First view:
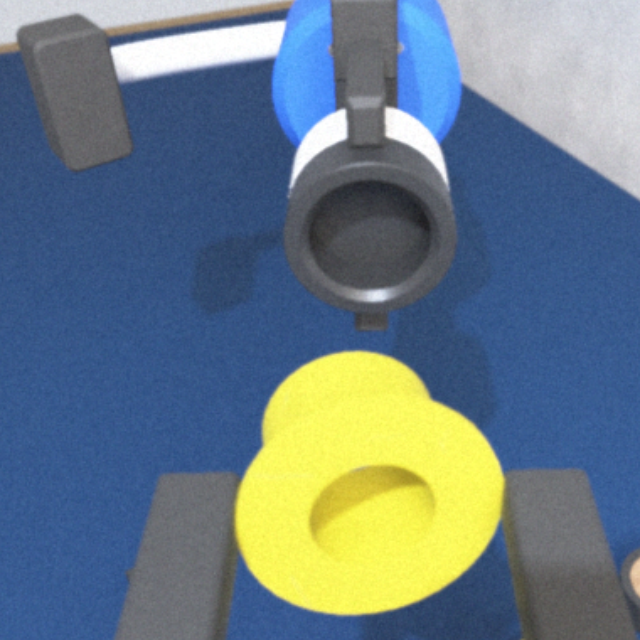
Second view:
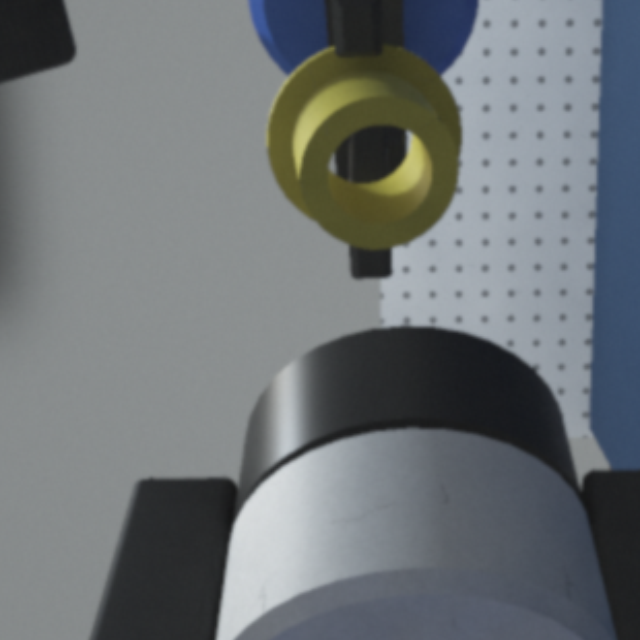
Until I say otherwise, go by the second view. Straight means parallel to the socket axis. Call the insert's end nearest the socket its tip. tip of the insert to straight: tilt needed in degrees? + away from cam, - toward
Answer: +10°

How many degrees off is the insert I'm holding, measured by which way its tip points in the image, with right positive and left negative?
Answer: 7°

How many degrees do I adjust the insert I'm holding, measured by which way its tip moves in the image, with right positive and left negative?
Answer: -7°

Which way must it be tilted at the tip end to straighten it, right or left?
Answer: left

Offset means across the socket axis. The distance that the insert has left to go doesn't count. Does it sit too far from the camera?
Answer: No.

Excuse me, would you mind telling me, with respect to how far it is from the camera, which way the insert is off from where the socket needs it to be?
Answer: Too near the camera

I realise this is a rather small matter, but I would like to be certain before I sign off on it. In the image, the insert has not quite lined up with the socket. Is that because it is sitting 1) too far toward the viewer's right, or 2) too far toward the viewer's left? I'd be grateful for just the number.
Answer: 2

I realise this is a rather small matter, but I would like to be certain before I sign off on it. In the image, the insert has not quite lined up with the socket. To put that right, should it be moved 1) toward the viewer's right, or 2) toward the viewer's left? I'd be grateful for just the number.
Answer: 1

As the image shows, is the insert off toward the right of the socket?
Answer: No
